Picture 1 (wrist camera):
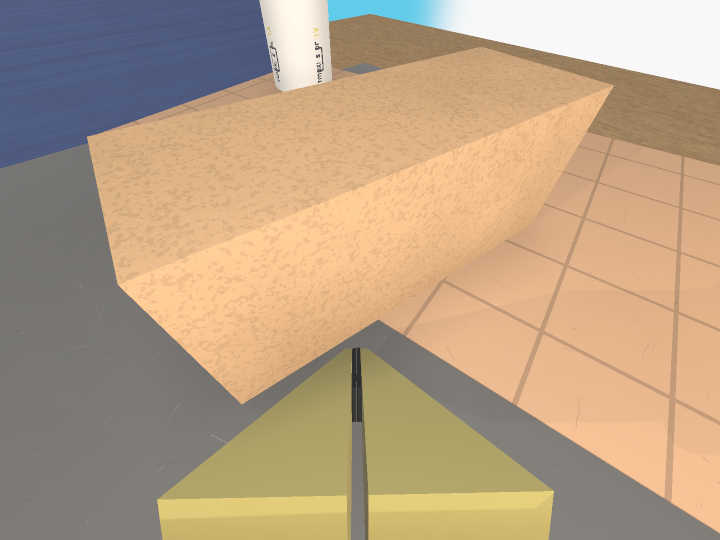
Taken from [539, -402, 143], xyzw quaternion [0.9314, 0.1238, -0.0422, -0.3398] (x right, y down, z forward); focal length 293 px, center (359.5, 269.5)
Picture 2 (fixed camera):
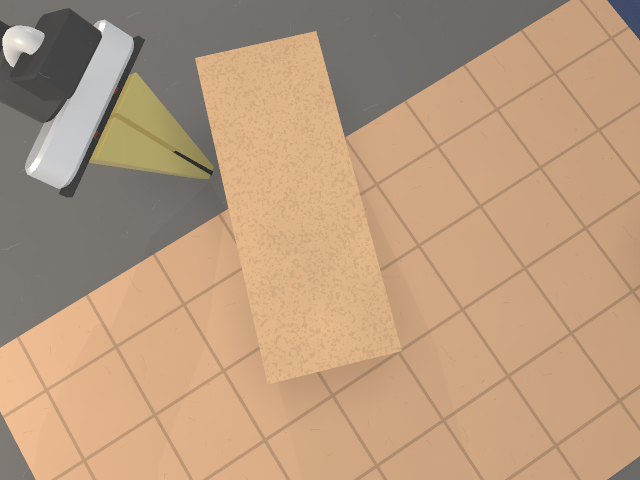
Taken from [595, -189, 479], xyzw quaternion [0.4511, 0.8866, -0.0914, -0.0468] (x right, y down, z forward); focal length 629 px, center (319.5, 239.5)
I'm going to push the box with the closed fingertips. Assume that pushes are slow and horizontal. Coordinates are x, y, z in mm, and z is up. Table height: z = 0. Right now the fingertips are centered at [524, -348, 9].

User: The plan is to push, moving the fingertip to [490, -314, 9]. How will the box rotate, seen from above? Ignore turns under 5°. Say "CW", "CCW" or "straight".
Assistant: CW

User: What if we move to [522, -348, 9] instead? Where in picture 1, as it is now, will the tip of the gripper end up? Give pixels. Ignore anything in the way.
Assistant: [352, 360]
